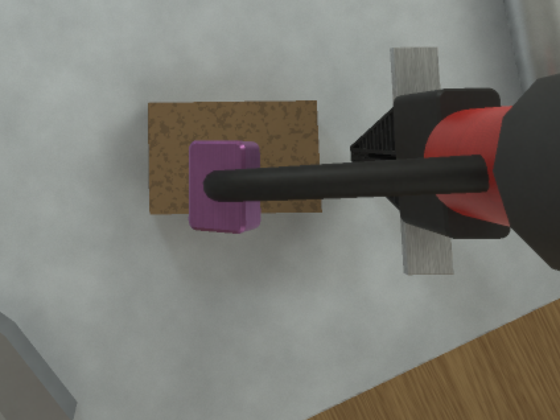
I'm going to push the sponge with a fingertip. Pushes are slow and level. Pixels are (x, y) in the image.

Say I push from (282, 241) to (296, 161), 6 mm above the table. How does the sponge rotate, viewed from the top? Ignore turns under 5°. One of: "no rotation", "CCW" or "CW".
CCW

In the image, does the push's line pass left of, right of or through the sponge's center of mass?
Right of it

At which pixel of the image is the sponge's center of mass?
(230, 156)

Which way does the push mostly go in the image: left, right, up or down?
up
